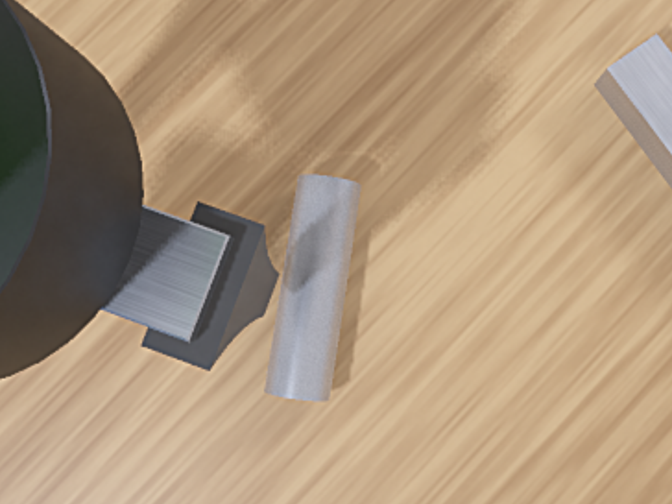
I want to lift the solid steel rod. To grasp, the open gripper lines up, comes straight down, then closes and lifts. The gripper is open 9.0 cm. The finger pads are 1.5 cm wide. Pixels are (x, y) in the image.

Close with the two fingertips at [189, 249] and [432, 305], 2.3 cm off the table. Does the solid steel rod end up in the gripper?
No
